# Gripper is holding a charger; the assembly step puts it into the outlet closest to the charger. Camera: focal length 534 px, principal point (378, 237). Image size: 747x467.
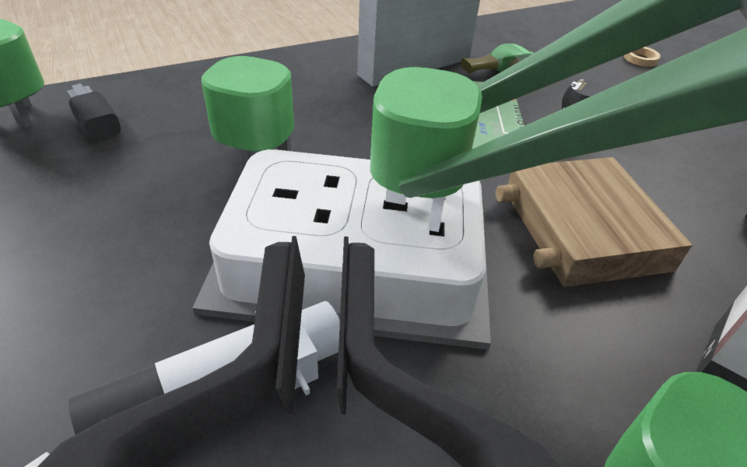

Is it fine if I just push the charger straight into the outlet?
No. Twist the charger 6 degrees counterclockwise, as seen from its back end. Then slide it straight in.

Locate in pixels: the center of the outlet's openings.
(414, 207)

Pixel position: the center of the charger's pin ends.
(414, 204)

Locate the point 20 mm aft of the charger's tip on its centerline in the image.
(419, 162)

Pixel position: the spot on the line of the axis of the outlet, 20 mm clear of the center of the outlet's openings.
(419, 166)

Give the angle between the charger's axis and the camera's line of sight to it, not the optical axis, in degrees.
50

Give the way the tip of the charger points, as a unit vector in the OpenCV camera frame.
[-0.05, 0.72, 0.69]

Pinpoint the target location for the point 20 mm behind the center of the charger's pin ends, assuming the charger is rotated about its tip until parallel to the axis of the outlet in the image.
(419, 162)

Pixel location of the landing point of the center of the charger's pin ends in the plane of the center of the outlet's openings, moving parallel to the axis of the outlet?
(414, 207)
